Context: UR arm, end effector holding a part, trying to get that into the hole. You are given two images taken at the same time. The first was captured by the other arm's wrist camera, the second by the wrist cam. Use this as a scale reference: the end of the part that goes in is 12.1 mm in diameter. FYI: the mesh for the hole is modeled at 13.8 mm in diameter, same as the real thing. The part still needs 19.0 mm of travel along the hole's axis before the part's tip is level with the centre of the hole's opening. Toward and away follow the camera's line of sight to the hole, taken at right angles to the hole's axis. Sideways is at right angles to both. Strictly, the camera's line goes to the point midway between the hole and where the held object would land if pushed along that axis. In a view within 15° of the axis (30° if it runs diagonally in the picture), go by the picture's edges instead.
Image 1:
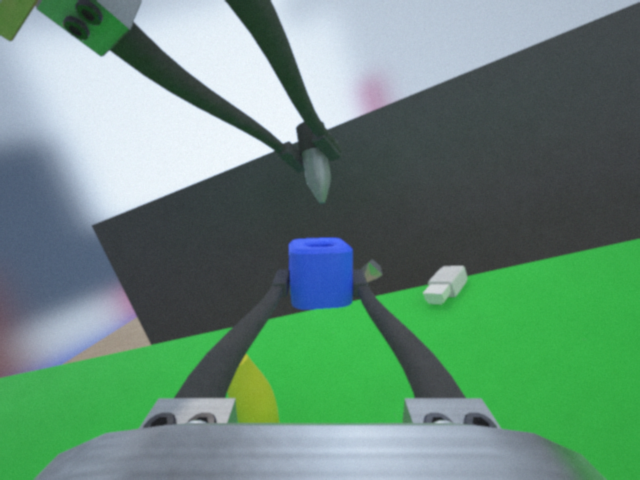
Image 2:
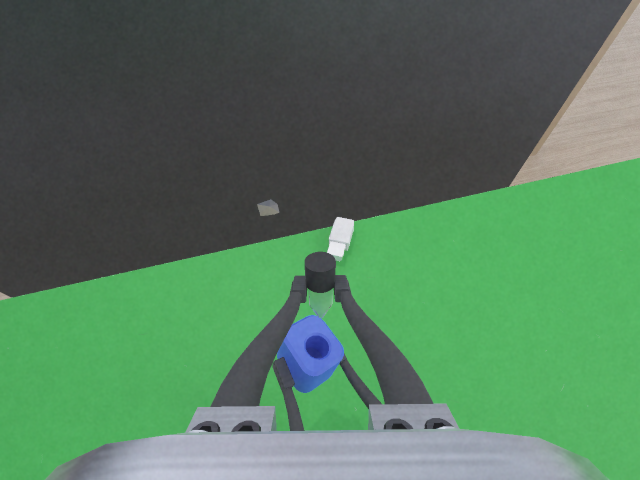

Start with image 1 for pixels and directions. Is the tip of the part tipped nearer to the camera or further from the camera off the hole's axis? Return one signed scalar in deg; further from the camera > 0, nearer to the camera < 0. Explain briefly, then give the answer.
If it were straight, the part would be seen about 88° from end-on
It's seen about 101° from end-on
Its rear end leans 101 - 88 = 13° further from the camera, so its tip points nearer to the camera
So: -13
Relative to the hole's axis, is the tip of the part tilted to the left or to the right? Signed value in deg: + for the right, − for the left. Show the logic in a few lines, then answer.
Tip at (322, 202)
30 mm back along its center line: (312, 143)
If it were straight, that would be at (321, 138)
The difference has a component of 8.9 px to the left
At about 2.08 px/mm, that's 8.9 / 2.08 = 4.3 mm
Its rear end leans asin(4.3 / 30) = 8° that way, so its tip points to the right
So: +8
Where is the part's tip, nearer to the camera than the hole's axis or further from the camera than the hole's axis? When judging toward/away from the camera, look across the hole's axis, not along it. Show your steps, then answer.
Image 1: tip at (322, 202), hole at (320, 244)
Image 2: tip at (320, 316), hole at (317, 345)
Let g be the gap along the axis, d the offset away from image 1's camera, and s the offset to the right in image 1
s ≈ 1.1 mm
In image 1 it looks 20.1 mm out along the axis: 0.98 g + 0.18 d = 20.1
In image 2 it looks -5.4 mm across the axis (right is positive): -0.8 d + 0.6 s = -5.4
Solving: g = 19.1 mm, d = 7.6 mm
So: further
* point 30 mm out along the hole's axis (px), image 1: (319, 179)
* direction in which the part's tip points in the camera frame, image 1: [0.16, 0.98, -0.08]
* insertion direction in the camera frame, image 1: [0.02, 0.99, 0.16]
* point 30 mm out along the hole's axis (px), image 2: (331, 317)
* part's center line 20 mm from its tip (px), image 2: (320, 289)
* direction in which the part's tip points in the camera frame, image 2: [0.01, 0.81, 0.59]
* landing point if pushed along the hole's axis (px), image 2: (313, 333)
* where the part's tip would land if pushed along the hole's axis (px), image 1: (322, 241)
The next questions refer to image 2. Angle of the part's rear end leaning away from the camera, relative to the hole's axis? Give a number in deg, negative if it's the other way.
+2
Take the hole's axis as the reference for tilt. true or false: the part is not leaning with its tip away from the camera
true
